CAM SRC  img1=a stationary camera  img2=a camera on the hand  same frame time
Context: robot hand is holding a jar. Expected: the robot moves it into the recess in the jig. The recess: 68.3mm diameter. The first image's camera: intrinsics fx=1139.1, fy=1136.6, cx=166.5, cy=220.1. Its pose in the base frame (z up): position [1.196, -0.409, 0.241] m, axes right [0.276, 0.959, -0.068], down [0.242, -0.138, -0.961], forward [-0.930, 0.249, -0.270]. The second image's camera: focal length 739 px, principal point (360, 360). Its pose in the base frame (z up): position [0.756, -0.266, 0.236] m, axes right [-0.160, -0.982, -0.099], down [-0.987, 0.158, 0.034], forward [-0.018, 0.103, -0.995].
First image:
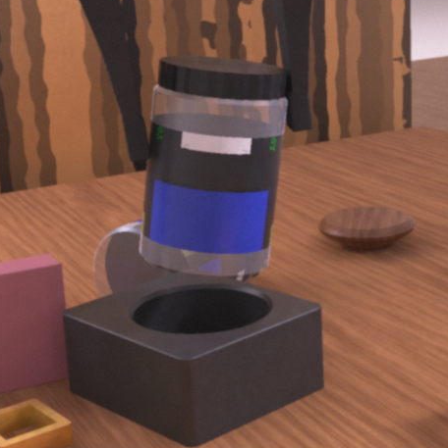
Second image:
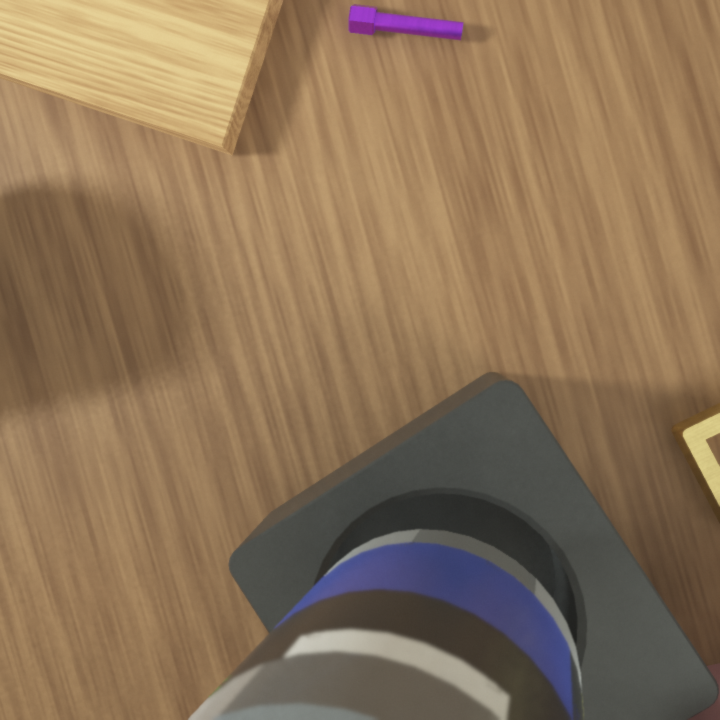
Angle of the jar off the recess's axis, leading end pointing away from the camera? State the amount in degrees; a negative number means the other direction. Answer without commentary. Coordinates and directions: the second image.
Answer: 0

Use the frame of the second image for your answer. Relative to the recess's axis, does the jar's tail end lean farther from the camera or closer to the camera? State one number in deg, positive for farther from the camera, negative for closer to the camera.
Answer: 0

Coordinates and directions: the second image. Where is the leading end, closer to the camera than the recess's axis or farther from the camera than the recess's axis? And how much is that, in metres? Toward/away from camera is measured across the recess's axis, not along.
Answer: closer, 0.0001 m
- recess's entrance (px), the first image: (200, 307)
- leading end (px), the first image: (203, 259)
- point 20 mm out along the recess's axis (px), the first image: (198, 269)
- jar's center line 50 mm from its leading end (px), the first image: (213, 161)
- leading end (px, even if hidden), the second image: (434, 666)
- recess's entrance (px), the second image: (445, 624)
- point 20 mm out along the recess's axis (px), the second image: (447, 657)
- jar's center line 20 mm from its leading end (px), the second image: (418, 709)
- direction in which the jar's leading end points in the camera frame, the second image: [0.26, -0.04, 0.97]
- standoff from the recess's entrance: 0.0248 m
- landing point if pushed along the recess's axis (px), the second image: (434, 624)
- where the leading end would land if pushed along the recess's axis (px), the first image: (206, 306)
